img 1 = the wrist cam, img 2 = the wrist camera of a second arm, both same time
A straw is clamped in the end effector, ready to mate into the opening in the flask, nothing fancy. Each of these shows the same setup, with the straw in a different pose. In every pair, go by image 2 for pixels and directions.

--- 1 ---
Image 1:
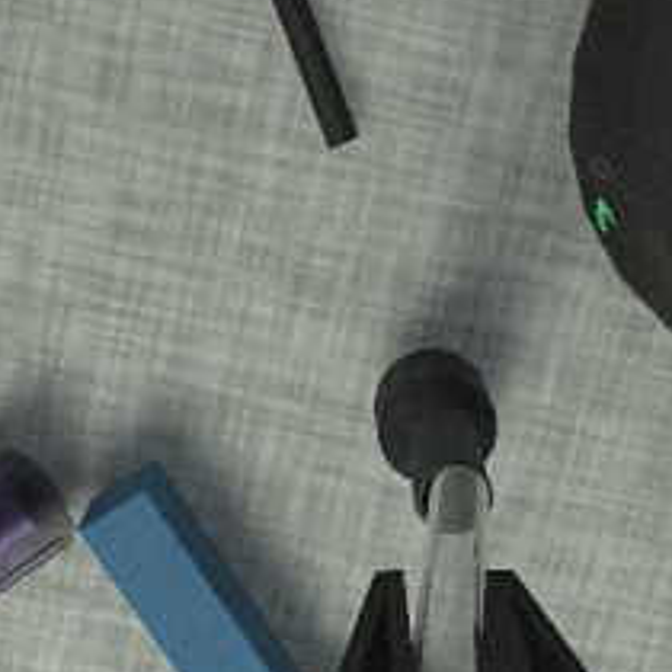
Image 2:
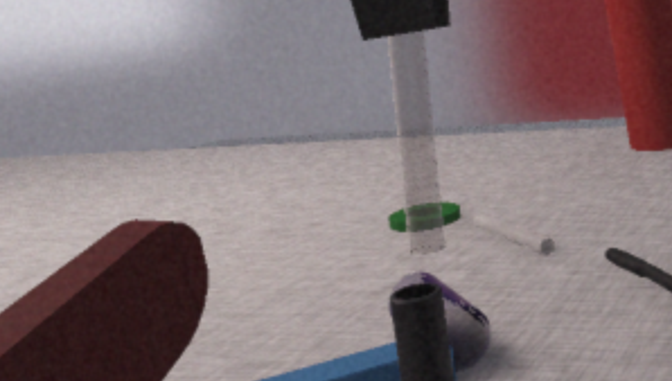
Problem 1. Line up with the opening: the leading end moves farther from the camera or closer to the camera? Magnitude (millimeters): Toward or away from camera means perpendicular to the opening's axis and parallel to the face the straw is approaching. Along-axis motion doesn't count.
Farther, 1 mm

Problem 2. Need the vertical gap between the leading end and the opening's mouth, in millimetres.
10 mm

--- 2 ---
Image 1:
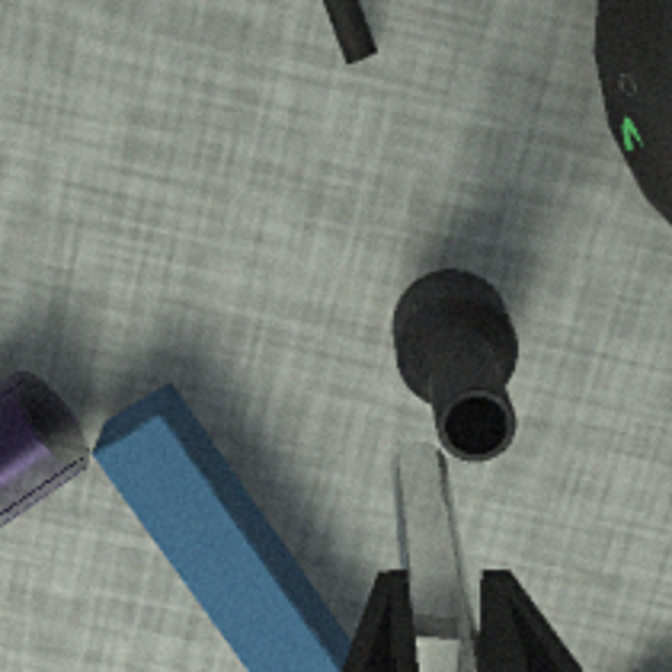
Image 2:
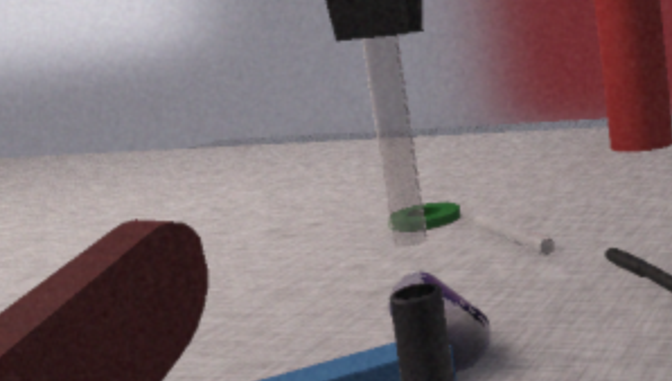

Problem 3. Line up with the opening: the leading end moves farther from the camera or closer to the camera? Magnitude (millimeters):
Closer, 10 mm

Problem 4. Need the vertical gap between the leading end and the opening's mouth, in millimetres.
10 mm

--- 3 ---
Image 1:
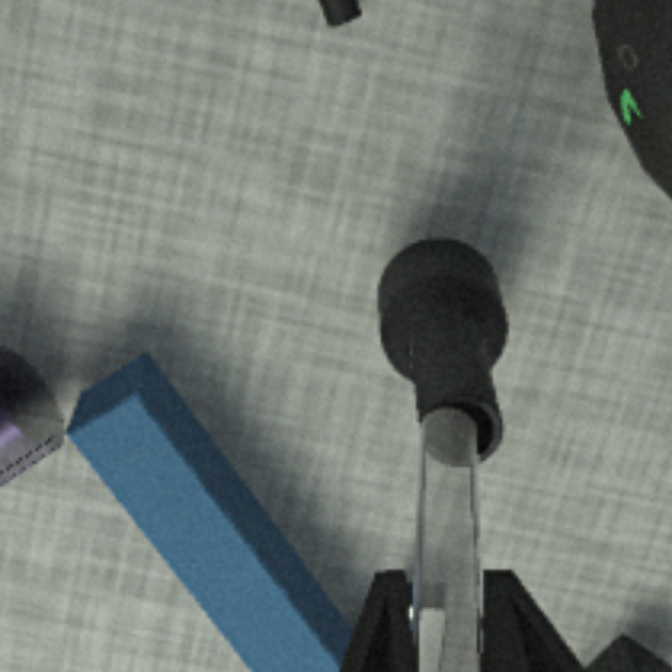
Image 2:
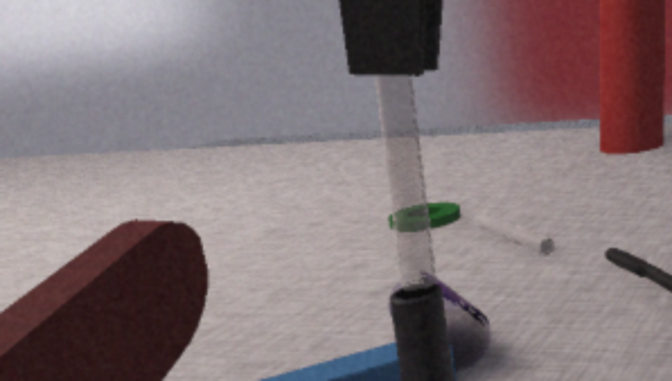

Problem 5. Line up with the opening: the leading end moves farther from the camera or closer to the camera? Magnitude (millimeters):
Closer, 2 mm

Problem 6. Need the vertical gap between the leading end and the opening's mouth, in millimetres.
1 mm

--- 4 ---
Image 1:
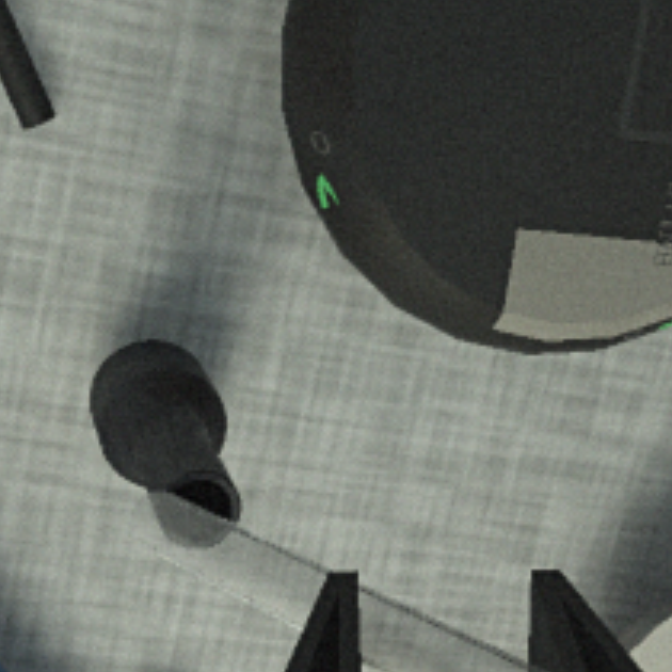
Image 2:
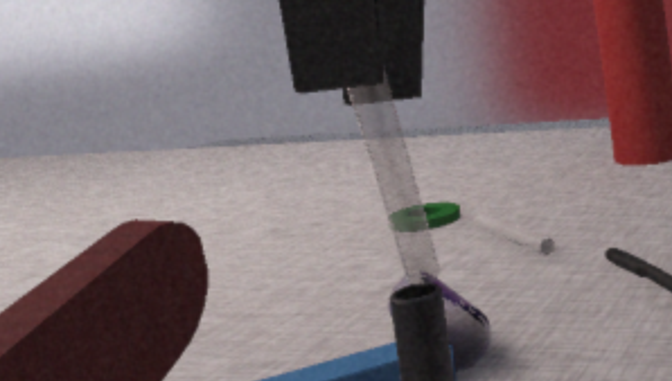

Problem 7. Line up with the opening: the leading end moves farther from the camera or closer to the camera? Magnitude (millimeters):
Closer, 6 mm

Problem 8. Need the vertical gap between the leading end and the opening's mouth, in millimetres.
2 mm

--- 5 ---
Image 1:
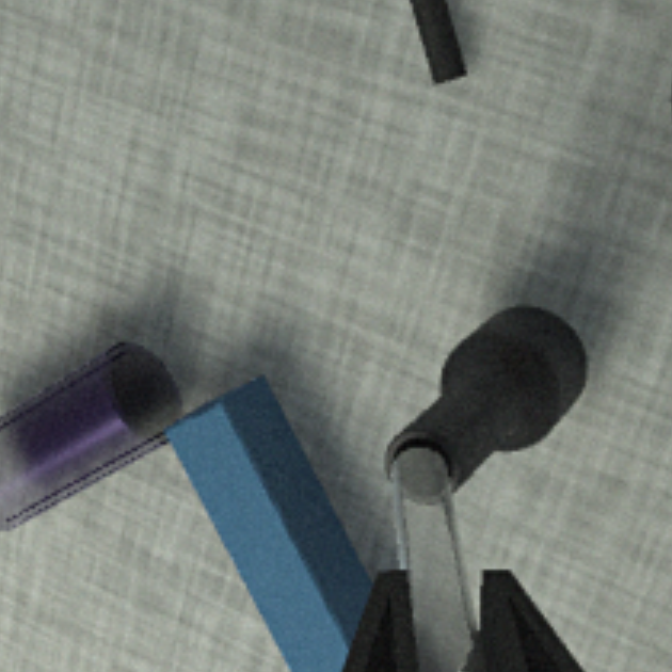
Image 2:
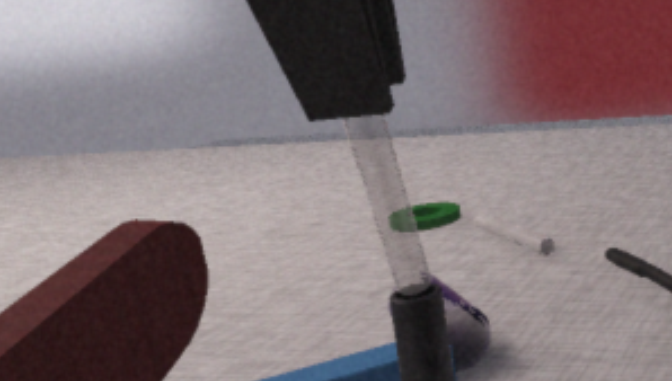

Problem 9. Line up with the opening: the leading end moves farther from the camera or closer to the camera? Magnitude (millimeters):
0 mm

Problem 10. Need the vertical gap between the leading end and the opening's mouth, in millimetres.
2 mm
